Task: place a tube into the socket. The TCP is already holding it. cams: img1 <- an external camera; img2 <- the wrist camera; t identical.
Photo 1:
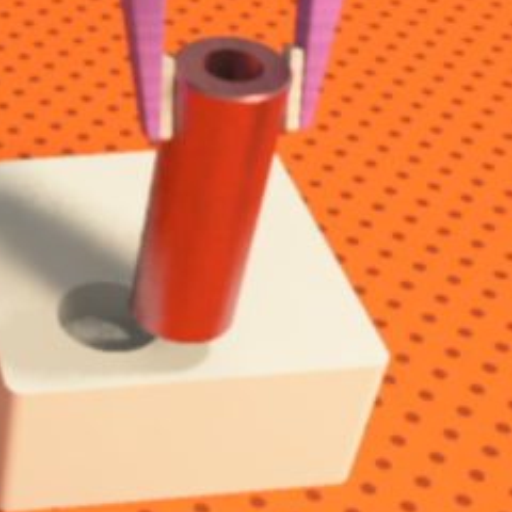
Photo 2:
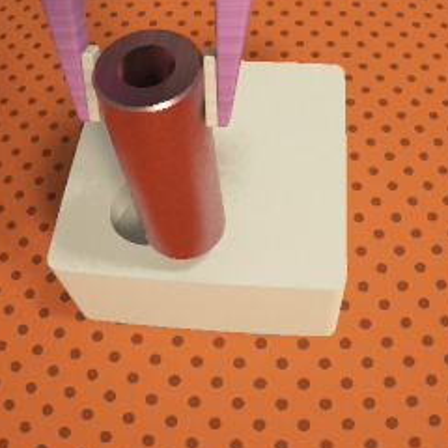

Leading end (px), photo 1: (181, 308)
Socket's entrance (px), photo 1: (109, 316)
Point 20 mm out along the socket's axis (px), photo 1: (121, 245)
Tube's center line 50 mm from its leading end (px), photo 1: (223, 111)
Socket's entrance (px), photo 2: (149, 209)
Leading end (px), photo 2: (184, 222)
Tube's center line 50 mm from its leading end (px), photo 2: (154, 100)
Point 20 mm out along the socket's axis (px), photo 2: (136, 169)
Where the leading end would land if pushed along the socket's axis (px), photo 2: (188, 237)
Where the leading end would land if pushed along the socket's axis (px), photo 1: (175, 337)
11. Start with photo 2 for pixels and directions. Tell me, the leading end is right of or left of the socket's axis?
Right
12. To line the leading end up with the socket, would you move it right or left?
Left
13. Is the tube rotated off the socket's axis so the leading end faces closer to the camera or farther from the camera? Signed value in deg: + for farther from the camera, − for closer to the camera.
0.0
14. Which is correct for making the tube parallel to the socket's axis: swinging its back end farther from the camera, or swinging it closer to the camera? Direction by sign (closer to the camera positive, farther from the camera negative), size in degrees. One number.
0.0
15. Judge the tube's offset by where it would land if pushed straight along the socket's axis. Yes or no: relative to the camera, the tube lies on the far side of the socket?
No
